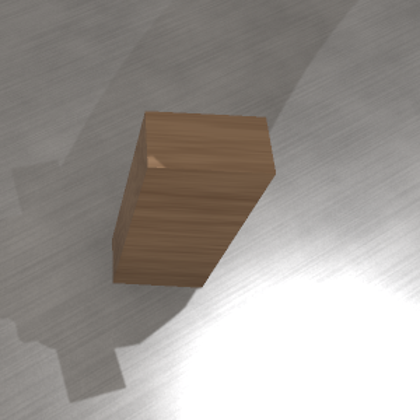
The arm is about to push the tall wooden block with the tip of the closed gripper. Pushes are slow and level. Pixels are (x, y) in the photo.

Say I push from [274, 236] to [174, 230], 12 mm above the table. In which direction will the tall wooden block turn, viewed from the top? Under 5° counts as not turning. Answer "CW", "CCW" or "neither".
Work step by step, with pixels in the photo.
In the photo, it goes mostly left.
The center of mass is at [177, 212]. Projected to the push's height, it's at [162, 248].
The push's line passes above the center of mass.
Pushing left, above the center of mass, turns it counterclockwise.
Answer: CCW
